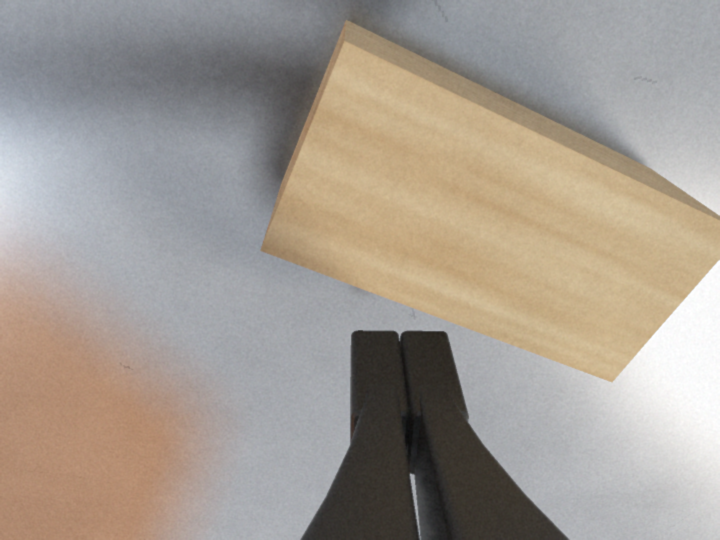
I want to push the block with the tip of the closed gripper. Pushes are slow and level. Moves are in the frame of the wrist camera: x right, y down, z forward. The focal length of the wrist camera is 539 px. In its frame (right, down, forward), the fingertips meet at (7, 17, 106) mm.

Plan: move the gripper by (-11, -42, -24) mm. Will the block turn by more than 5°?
Yes

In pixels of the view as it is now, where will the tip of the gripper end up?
(338, 107)

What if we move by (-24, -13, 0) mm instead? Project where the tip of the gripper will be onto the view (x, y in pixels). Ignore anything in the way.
(276, 294)

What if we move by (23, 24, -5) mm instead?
(524, 493)

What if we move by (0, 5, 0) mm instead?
(397, 383)
